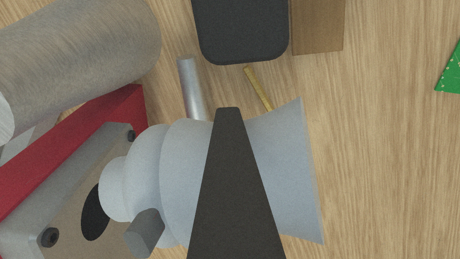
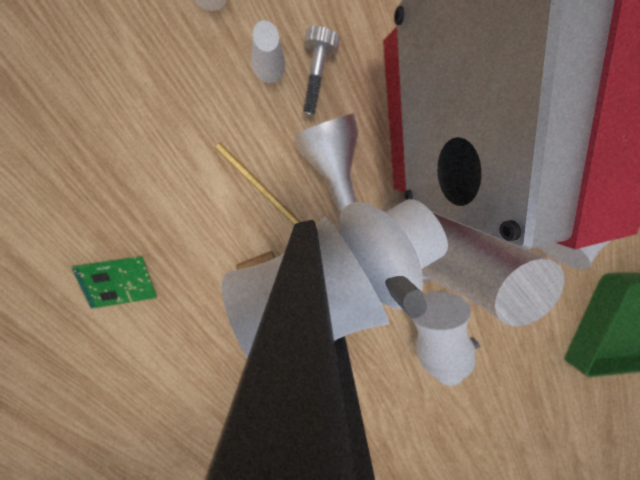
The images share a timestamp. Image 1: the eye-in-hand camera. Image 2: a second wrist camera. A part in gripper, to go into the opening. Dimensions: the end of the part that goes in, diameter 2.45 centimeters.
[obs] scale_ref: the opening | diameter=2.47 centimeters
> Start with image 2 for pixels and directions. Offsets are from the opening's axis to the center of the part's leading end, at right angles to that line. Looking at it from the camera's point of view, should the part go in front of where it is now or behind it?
front
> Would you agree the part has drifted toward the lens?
No
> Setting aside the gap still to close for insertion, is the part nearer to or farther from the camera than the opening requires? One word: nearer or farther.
farther
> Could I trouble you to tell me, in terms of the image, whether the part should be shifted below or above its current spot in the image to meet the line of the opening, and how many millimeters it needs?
Above, 17 mm
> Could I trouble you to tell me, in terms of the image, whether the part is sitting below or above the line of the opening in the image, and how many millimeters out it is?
Below, 17 mm
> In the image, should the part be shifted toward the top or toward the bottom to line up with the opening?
Toward the top
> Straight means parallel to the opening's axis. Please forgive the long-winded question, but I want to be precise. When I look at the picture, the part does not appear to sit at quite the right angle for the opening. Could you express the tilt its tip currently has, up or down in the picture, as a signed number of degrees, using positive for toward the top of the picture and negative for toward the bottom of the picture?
+18°
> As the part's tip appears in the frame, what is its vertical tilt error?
Tip tilted up
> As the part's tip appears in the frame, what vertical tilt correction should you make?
Tip tilted down
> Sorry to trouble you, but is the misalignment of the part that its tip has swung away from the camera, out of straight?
No
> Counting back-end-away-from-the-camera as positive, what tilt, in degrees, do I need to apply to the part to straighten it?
-2 degrees
